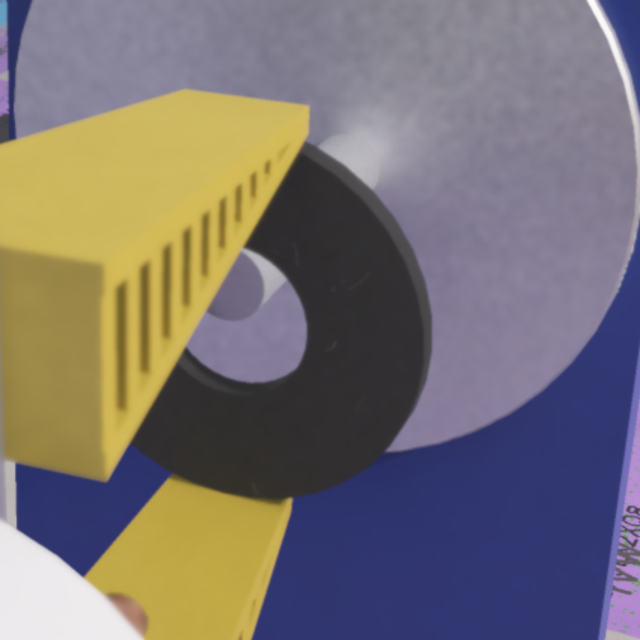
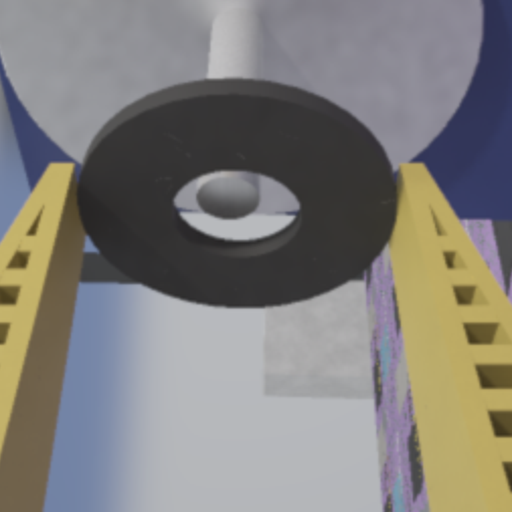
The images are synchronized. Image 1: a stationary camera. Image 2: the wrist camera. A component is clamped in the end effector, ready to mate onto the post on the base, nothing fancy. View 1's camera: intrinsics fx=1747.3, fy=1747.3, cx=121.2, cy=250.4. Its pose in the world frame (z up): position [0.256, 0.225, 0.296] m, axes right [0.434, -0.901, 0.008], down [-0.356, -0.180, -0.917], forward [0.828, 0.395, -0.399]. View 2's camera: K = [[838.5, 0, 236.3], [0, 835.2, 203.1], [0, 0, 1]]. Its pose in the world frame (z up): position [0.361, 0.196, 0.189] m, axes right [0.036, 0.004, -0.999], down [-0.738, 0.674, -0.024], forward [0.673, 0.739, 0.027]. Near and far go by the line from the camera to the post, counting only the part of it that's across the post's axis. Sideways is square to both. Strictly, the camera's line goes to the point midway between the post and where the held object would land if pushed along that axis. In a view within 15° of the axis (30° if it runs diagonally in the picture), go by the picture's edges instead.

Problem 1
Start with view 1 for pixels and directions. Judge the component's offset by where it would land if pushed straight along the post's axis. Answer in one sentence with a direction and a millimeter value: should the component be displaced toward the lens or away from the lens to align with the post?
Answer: It should be displaced 1 mm away from the lens.
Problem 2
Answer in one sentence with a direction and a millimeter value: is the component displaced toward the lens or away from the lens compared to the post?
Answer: It is displaced 1 mm toward the lens.
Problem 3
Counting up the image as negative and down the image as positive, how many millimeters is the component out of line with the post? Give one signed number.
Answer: +4 mm
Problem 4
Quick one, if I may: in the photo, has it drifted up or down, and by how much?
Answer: Down, 4 mm
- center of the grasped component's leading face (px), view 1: [241, 309]
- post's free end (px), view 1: [226, 283]
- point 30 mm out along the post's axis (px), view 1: [134, 372]
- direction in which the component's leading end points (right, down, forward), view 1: [0.43, -0.35, 0.83]
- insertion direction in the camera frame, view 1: [0.43, -0.36, 0.83]
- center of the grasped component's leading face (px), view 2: [237, 198]
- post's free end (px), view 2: [228, 199]
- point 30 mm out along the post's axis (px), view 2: [219, 339]
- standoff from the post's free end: 3 mm
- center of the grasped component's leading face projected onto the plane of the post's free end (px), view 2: [238, 185]
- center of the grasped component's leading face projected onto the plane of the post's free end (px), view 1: [250, 299]
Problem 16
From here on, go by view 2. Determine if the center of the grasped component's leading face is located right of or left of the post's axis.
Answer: right
